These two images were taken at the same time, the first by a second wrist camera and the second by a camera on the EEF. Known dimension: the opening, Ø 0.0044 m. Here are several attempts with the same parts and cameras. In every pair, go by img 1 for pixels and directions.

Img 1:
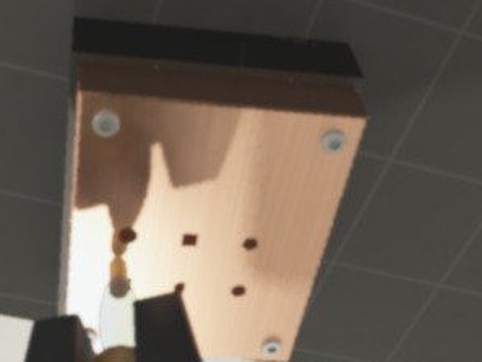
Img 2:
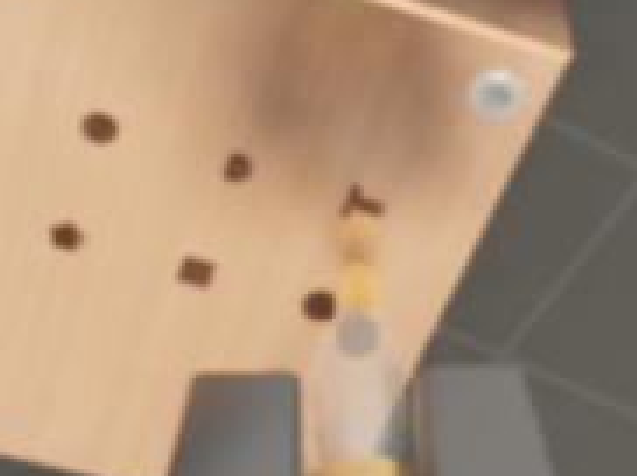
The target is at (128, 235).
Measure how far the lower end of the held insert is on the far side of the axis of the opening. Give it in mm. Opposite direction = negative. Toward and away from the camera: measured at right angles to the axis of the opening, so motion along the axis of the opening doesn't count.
6
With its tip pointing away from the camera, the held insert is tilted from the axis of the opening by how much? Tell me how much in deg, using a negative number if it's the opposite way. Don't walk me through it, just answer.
0
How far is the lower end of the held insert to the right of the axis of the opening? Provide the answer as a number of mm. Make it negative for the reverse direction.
-2
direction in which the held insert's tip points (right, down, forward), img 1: [-0.04, -0.72, 0.69]

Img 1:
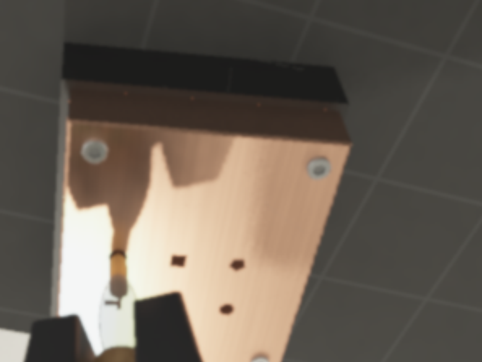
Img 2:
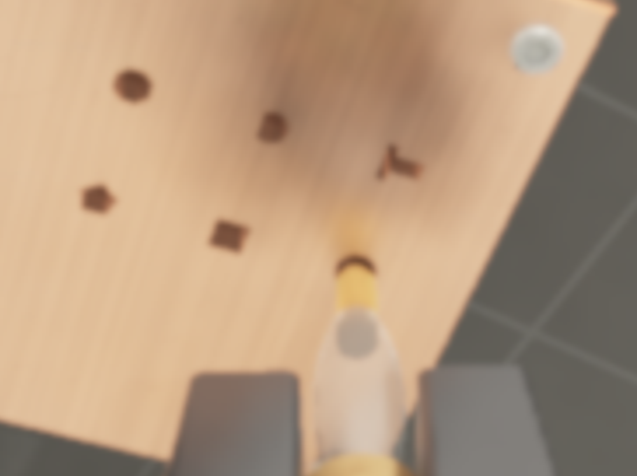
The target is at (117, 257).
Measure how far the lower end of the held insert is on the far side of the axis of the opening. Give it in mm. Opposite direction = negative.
0
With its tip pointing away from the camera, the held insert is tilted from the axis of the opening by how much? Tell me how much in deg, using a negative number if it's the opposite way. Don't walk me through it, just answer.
0
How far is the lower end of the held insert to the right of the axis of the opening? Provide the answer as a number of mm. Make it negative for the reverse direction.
0
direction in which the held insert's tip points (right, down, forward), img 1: [-0.04, -0.73, 0.69]

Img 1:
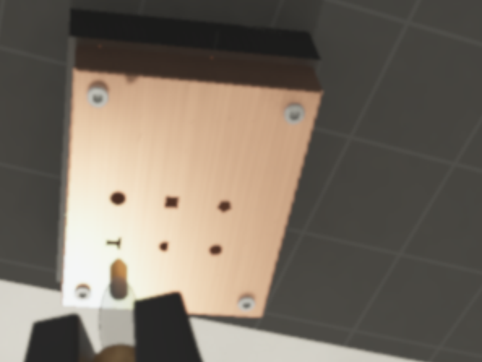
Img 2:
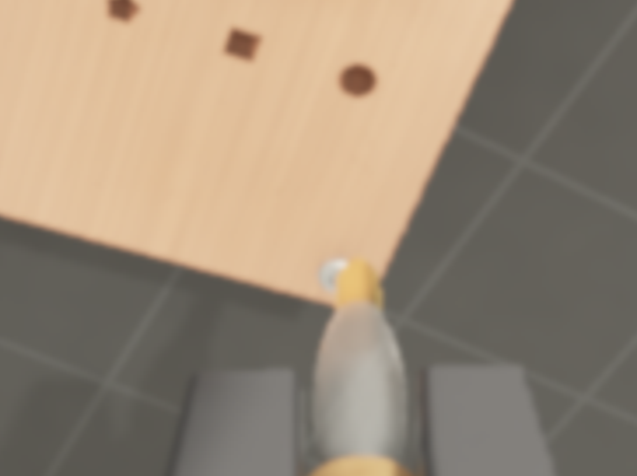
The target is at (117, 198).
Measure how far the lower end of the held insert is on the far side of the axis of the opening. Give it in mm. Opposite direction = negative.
-3
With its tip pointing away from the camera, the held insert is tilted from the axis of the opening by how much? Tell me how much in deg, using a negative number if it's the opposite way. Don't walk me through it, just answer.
0
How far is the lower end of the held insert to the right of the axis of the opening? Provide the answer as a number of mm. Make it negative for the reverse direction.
0
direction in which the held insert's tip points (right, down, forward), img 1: [-0.04, -0.70, 0.71]

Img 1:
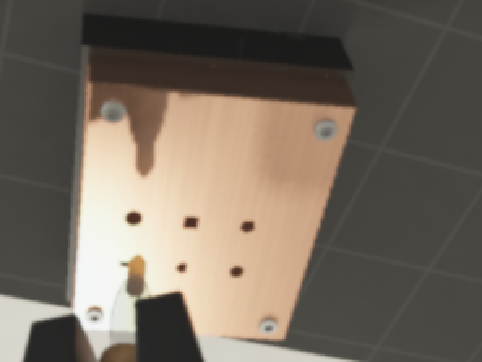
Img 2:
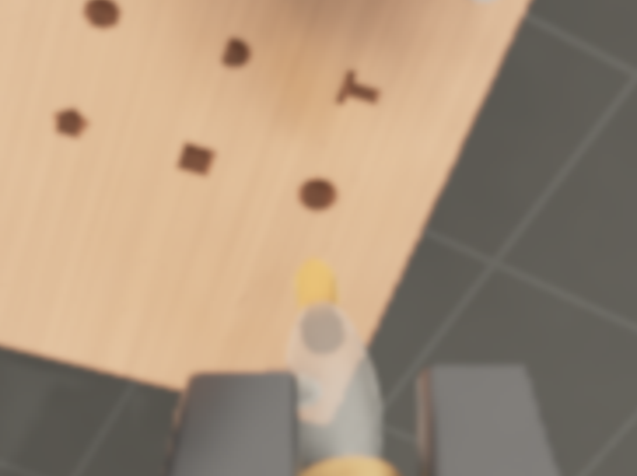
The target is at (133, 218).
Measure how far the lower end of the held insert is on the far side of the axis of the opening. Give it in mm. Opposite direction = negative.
1
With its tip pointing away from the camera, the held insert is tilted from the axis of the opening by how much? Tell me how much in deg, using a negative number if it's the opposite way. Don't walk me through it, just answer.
1
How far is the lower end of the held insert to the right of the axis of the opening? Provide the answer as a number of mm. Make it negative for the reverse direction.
1
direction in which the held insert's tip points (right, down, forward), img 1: [0.06, -0.71, 0.70]

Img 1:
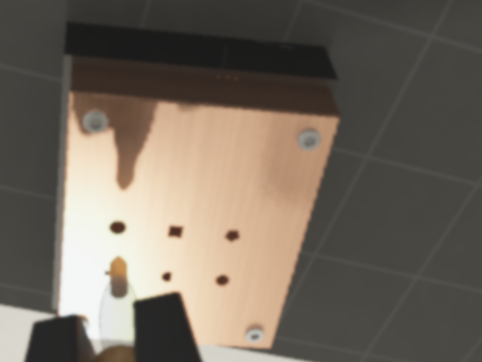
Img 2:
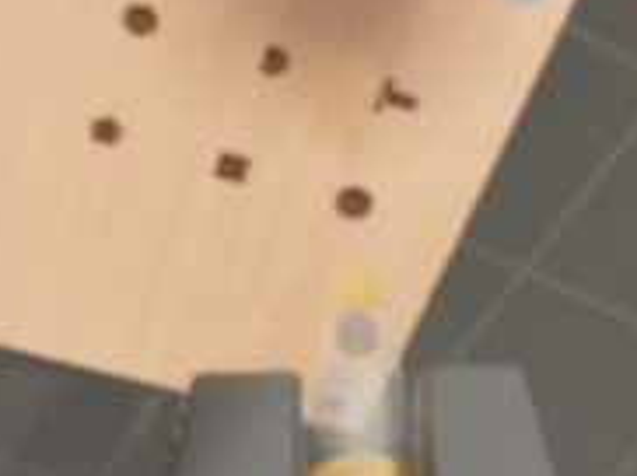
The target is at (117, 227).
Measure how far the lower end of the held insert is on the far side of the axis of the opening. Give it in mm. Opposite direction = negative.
0
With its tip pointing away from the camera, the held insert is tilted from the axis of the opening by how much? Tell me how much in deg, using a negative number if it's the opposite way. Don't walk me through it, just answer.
0
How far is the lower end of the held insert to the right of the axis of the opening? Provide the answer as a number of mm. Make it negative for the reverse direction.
0
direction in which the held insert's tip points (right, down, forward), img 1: [-0.04, -0.72, 0.70]

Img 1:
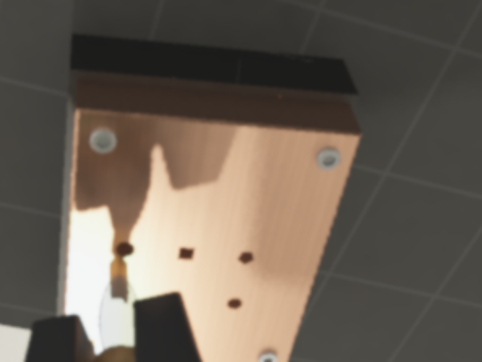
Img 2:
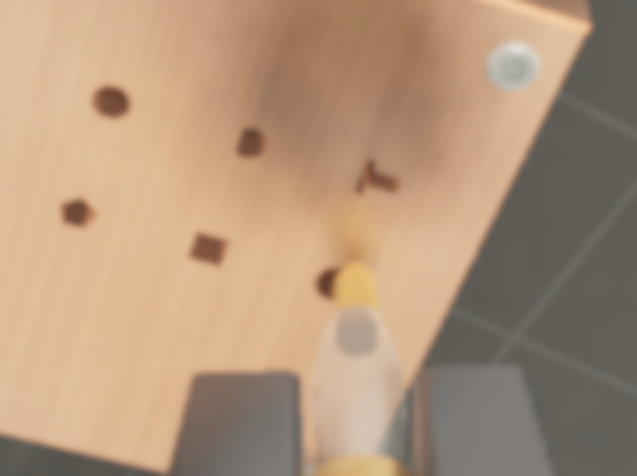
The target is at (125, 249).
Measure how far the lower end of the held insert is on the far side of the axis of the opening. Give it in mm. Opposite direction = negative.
2
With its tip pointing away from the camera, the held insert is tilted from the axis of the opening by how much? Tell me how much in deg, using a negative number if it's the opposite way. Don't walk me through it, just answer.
0
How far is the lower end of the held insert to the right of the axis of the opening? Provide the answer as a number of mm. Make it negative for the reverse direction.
-2
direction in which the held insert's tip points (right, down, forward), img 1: [-0.04, -0.72, 0.70]
